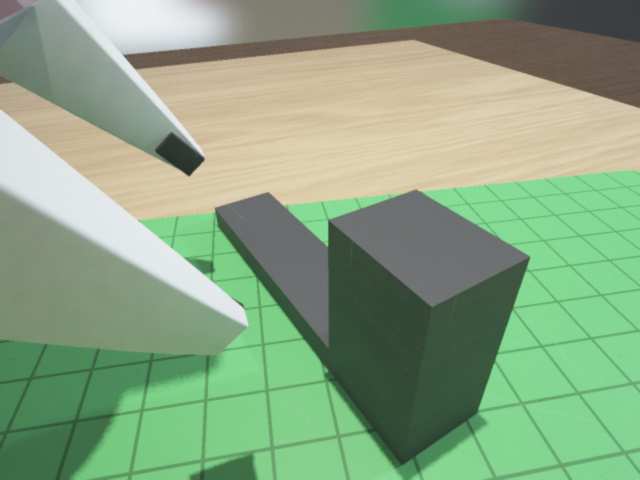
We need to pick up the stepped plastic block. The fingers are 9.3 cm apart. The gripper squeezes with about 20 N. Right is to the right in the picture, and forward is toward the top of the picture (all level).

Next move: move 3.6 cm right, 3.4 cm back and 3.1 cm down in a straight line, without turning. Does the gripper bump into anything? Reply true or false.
false
